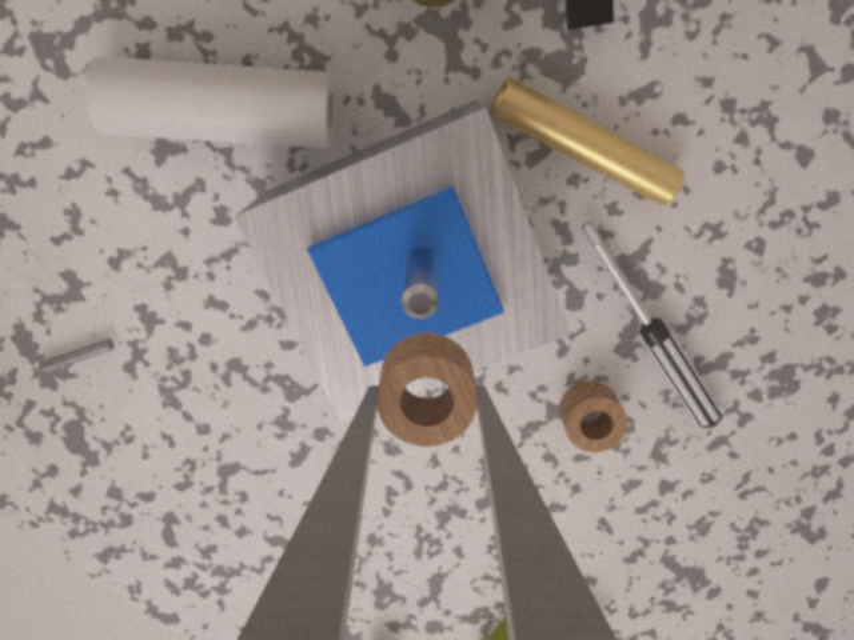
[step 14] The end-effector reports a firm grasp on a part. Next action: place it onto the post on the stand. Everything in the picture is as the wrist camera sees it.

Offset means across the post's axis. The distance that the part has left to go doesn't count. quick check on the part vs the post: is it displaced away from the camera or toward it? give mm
away from the camera, 23 mm
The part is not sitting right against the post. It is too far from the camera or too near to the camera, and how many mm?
Too far from the camera, by 23 mm.
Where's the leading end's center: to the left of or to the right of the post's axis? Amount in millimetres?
right, 2 mm
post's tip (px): [420, 303]
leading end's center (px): [426, 375]
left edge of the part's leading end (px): [380, 375]
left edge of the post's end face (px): [408, 303]
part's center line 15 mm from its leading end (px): [426, 397]
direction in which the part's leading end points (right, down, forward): [0.00, -0.34, 0.94]
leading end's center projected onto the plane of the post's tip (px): [426, 375]
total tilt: 0.0°
